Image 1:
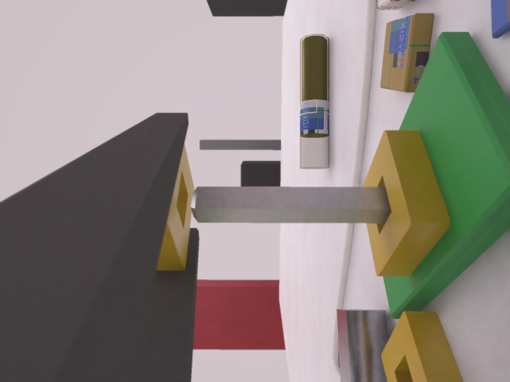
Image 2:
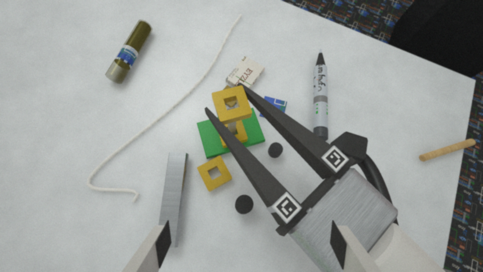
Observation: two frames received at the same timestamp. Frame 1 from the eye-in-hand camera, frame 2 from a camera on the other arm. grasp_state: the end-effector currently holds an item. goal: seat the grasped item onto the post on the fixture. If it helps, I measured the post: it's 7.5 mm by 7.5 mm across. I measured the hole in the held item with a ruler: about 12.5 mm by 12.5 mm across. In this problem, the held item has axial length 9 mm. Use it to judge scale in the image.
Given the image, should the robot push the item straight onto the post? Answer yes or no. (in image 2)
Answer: Yes. It's lined up and straight, so push it straight on.

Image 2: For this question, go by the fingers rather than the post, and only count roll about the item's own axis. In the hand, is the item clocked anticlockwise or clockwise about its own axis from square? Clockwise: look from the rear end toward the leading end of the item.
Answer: clockwise

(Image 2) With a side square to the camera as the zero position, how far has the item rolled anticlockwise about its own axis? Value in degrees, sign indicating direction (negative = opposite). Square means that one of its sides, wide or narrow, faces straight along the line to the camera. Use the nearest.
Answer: 18
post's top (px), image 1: (192, 204)
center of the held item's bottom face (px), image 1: (182, 200)
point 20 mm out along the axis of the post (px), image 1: (123, 204)
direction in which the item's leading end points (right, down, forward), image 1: [1.00, 0.00, 0.00]
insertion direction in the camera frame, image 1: [1.00, 0.00, -0.01]
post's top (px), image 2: (231, 110)
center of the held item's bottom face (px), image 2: (231, 107)
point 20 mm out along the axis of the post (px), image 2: (232, 100)
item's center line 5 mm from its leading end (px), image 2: (231, 105)
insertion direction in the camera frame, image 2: [-0.04, 0.35, 0.94]
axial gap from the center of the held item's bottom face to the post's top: 3 mm
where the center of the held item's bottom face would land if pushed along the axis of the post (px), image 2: (231, 108)
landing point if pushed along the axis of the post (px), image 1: (193, 200)

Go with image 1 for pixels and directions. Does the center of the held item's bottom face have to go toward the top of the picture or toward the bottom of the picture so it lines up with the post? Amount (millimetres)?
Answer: down, 1 mm

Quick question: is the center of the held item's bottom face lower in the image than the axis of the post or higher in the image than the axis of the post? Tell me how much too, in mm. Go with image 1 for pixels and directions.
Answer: higher, 1 mm
